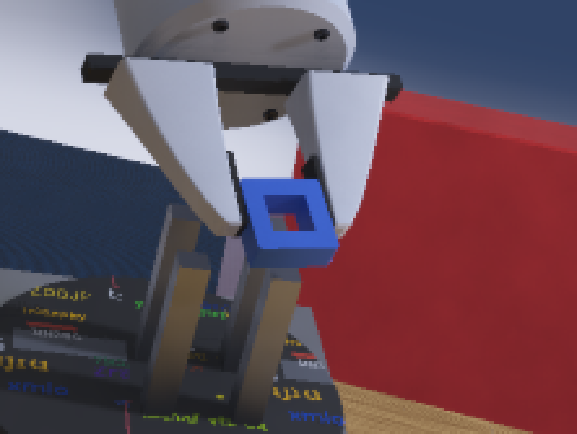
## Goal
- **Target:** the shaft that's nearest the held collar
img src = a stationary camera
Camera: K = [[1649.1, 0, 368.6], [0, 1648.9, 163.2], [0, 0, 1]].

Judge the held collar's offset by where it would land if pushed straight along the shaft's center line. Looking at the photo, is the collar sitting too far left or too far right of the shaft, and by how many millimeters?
Too far left, 5.1 mm
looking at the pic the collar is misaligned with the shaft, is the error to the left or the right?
to the left
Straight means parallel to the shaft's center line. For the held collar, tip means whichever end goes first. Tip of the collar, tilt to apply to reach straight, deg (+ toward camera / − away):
20°
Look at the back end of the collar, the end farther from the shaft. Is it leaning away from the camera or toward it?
Toward it
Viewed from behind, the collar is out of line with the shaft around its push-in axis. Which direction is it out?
Counterclockwise
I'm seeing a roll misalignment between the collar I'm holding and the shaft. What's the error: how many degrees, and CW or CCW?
13° CCW
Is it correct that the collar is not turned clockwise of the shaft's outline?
Yes
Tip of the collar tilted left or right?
Left
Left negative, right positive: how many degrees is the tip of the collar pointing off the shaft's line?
-8°
